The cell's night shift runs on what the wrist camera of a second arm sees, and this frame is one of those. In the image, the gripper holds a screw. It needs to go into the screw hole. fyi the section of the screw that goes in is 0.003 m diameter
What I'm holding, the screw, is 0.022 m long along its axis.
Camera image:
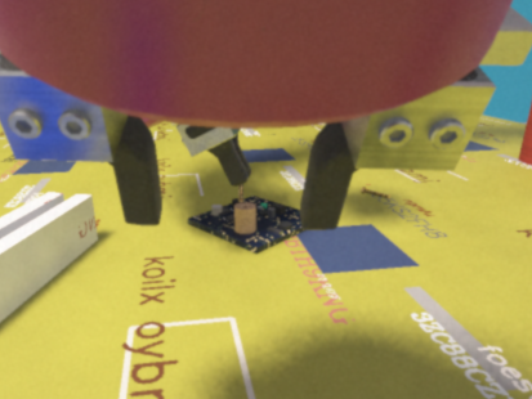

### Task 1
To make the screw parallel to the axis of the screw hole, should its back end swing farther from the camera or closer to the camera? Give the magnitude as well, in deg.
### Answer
Can't tell exactly from this view: probably between 20.0° closer and 25.0° farther. A closer look or another angle would help.
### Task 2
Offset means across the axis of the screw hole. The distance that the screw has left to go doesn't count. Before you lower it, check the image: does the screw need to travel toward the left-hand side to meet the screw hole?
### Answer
No
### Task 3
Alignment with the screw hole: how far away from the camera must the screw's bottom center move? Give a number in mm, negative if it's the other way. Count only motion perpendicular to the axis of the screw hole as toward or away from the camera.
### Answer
1.3
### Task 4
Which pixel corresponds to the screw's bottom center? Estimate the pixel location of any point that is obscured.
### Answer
x=241, y=201
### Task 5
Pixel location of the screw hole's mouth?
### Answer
x=245, y=206
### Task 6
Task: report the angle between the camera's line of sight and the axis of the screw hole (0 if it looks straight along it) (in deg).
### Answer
69.4°
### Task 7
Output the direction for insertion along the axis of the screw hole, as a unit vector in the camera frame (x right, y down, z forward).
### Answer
[0.02, 0.94, 0.34]
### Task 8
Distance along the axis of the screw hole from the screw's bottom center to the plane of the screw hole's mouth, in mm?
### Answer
3.5 mm
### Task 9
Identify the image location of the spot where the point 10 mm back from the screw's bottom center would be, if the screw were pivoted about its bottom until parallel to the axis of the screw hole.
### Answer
x=241, y=184
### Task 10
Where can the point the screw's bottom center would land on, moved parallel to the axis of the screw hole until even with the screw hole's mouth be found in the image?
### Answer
x=241, y=206
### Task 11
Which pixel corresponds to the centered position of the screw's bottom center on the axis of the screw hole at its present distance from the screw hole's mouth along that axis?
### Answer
x=245, y=200
